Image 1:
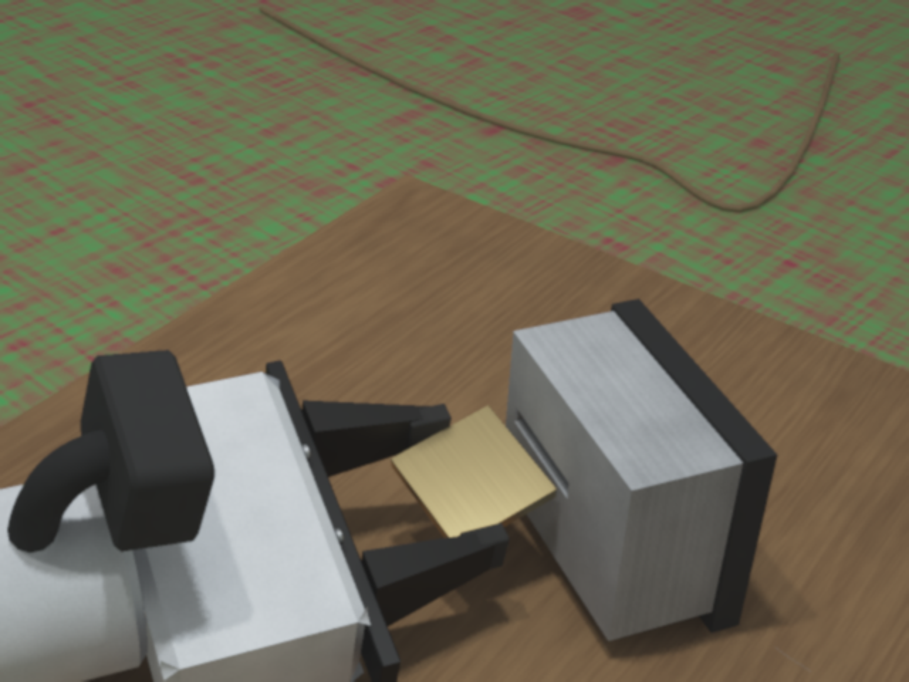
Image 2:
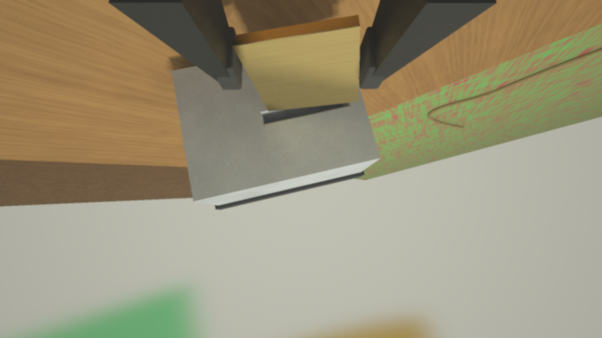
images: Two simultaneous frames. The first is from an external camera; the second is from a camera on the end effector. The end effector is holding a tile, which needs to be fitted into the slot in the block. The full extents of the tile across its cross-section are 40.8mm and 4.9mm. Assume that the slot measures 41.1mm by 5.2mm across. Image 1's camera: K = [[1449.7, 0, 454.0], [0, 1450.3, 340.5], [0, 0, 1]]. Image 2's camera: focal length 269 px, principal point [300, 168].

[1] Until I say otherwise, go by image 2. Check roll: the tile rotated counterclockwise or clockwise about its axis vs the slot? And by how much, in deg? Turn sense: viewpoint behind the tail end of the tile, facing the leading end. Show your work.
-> Across its leading end, its midline runs from [268, 107] to [358, 97]
Matched to the slot, that would run from [269, 115] to [356, 88]
So it's rolled about 12° clockwise
So: 12° clockwise

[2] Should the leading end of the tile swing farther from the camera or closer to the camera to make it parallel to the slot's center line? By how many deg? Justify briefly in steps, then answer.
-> Leading end at [312, 102]
30 mm back along its center line: [299, 52]
If it were straight, that would be at [317, 65]
The difference has a component of 12.3 px farther from the camera
At about 2.64 px/mm, that's 12.3 / 2.64 = 4.7 mm
Its tail end leans asin(4.7 / 30) = 9° that way, so its leading end points closer to the camera
So: 9° farther

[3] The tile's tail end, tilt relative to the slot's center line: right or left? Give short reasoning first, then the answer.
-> Leading end at [312, 102]
30 mm back along its center line: [299, 52]
If it were straight, that would be at [317, 65]
The difference has a component of 19.7 px left
At about 2.91 px/mm, that's 19.7 / 2.91 = 6.8 mm
Its tail end leans asin(6.8 / 30) = 13° that way, so its leading end points right
So: left

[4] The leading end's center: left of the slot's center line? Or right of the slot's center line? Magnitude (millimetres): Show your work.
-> Leading end at [312, 102], slot at [305, 109]
Gap along the axis ≈ 5.6 mm
Pushed straight in, it lands at [311, 107]
Its miss has a component of 5.6 px right
Scale that way ≈ 2.12 px/mm
Offset = 5.6 / 2.12 = 2.6 mm
So: 2.6 mm right

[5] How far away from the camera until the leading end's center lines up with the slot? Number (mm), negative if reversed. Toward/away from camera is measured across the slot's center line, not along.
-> -1.2

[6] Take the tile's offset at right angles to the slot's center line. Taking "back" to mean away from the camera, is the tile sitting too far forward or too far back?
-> too far back
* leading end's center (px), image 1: [521, 450]
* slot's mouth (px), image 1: [540, 451]
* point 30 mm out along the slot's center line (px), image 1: [458, 470]
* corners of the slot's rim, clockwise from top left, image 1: [516, 409], [567, 483], [566, 495], [515, 421]
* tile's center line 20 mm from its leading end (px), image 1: [472, 478]
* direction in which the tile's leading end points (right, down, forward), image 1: [0.84, -0.45, 0.31]
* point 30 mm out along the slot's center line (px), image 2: [308, 76]
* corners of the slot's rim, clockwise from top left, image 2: [261, 113], [346, 94], [349, 105], [264, 123]
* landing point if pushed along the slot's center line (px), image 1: [536, 446]

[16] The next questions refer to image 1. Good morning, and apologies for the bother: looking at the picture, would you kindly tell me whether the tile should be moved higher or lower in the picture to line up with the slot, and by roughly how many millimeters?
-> Lower, by 1.8 mm
